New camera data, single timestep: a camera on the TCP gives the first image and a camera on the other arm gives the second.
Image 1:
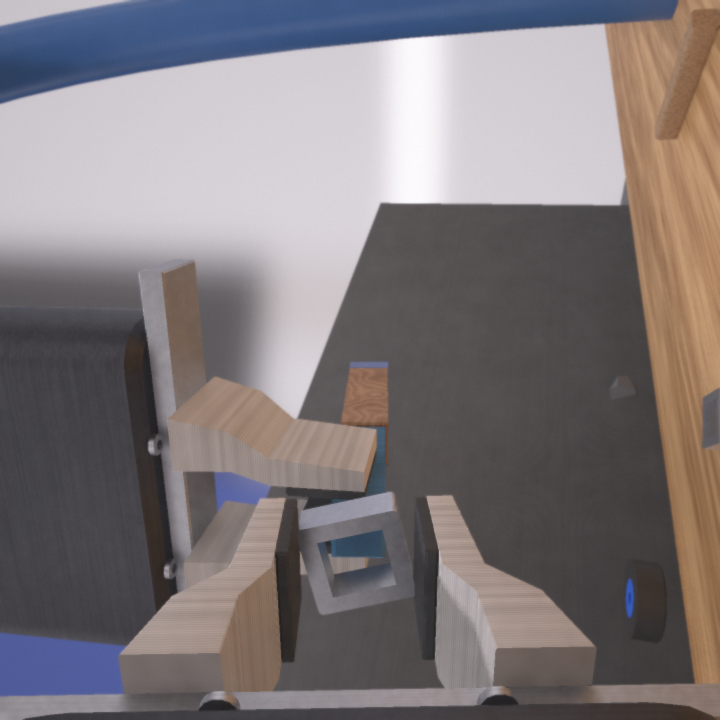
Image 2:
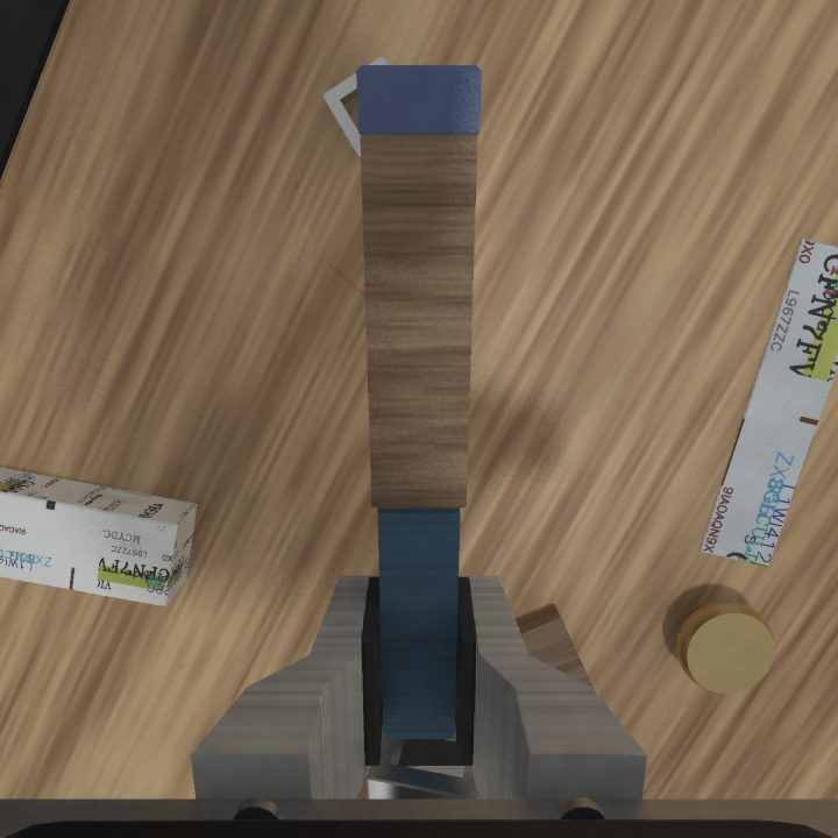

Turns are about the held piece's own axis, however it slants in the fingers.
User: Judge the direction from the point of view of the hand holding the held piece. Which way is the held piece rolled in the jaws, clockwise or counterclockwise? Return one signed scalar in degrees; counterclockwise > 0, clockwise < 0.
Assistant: 12

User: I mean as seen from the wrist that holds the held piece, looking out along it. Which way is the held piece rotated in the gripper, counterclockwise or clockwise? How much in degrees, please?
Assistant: Counterclockwise, 12 degrees

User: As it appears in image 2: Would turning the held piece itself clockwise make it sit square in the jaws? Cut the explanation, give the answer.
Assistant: No

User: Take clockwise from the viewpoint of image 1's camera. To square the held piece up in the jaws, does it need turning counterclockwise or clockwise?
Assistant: Clockwise
